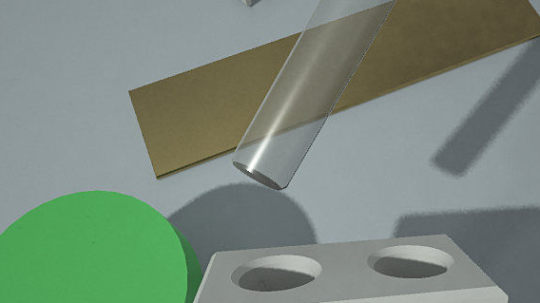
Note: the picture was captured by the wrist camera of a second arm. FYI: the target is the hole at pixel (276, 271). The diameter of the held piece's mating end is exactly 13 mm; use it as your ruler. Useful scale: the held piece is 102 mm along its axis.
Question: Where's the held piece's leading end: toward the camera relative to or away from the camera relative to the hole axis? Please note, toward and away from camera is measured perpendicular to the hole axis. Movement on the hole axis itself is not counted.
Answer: away
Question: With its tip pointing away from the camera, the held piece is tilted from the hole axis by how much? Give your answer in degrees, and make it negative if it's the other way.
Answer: 0
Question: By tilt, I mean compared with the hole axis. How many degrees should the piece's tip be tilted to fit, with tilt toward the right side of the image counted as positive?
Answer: 34°
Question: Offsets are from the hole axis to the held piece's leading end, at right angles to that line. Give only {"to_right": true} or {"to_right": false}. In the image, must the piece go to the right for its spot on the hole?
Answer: {"to_right": true}
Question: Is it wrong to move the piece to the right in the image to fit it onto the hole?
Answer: No
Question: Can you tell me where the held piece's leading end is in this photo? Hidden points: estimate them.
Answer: (257, 176)
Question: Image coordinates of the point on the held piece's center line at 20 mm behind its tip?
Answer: (305, 92)
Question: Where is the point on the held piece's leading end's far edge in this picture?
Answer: (257, 170)
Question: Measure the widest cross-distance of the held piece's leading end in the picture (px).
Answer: 57 px
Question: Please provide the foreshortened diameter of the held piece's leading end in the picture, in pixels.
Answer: 9 px
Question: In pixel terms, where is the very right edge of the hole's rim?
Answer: (314, 267)
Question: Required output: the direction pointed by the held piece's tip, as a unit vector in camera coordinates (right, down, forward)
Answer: [-0.52, 0.85, 0.11]
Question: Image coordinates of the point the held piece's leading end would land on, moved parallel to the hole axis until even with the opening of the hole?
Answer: (264, 249)
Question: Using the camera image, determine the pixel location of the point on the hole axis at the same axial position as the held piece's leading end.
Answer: (270, 189)
